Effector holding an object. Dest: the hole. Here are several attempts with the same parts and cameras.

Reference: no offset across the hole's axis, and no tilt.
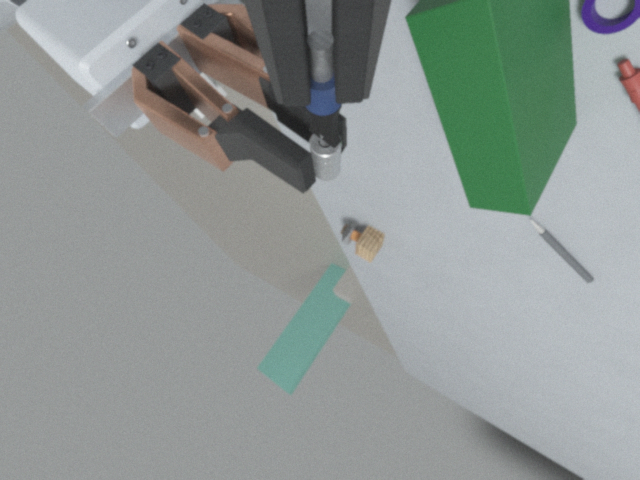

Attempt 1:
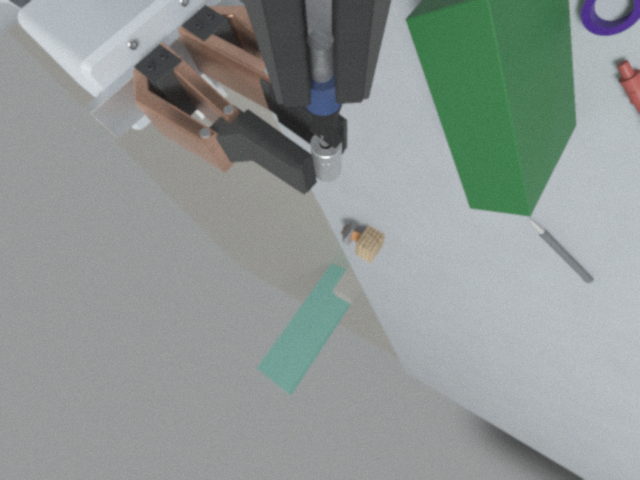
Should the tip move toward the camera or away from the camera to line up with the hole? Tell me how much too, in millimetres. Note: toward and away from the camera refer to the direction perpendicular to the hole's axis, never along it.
0 mm

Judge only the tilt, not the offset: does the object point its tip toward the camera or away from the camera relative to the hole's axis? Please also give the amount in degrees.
0 degrees

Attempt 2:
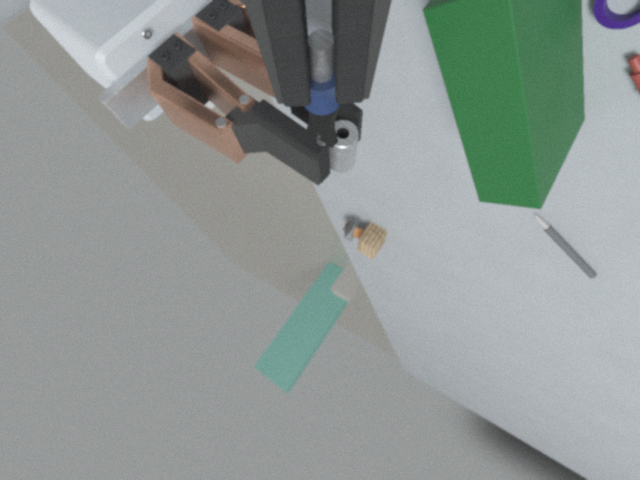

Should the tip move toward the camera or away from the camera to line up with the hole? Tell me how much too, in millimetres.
away, 4 mm

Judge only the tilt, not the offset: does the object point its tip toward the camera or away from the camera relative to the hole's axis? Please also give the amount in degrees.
0 degrees

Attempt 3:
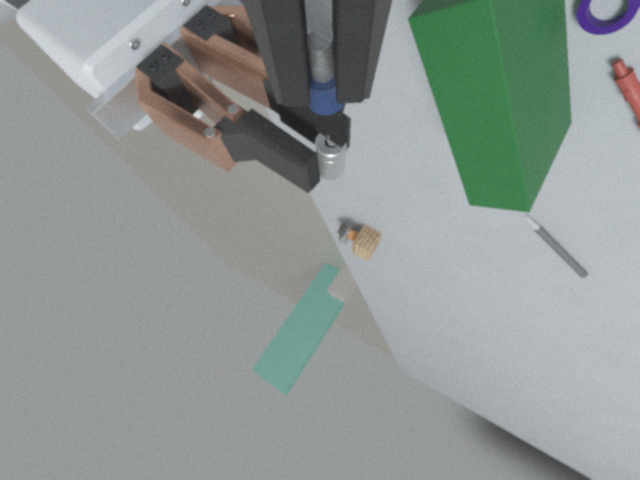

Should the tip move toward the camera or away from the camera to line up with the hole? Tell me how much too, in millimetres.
away, 1 mm

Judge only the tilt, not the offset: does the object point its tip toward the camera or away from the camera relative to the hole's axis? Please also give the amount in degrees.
0 degrees

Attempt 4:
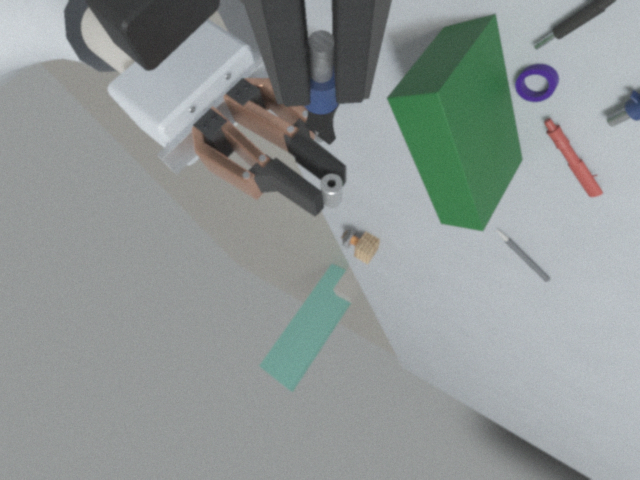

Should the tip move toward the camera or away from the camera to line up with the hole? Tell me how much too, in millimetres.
away, 10 mm

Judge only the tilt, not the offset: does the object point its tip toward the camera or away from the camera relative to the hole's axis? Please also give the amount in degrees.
away, 3 degrees

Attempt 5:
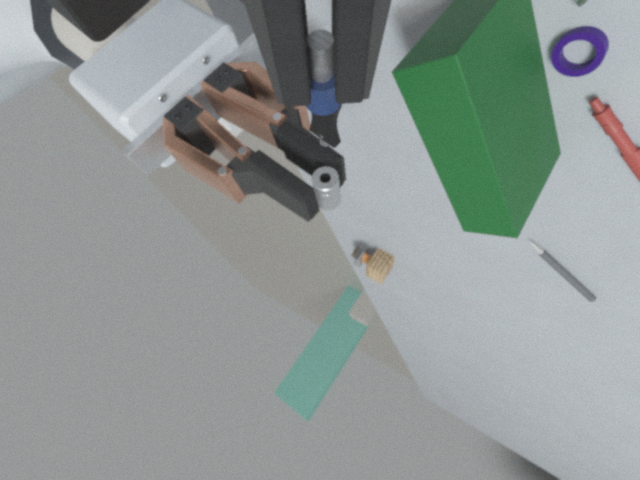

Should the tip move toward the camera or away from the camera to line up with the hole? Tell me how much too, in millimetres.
toward, 2 mm

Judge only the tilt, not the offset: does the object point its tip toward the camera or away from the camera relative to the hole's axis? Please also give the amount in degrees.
away, 4 degrees

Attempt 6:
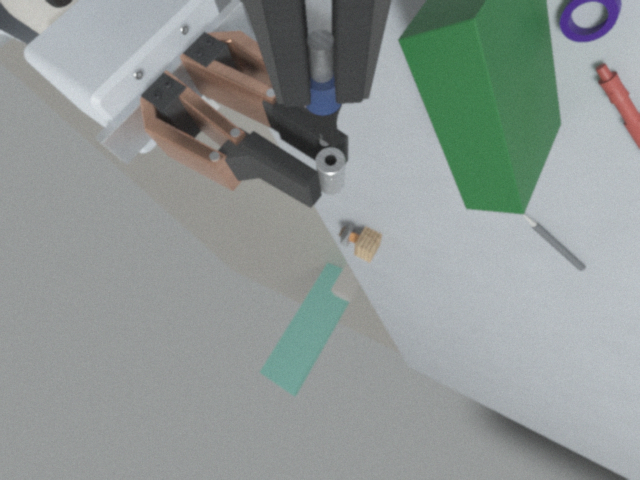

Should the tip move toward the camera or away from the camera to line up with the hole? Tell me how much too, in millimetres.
toward, 3 mm

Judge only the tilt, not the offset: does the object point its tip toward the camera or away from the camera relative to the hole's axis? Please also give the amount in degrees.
0 degrees

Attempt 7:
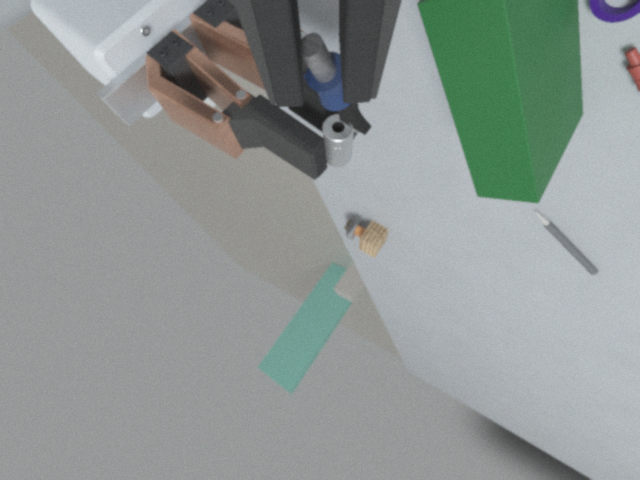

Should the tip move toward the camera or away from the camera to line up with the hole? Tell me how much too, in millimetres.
away, 2 mm

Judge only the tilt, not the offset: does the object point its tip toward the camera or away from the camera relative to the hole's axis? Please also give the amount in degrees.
away, 8 degrees
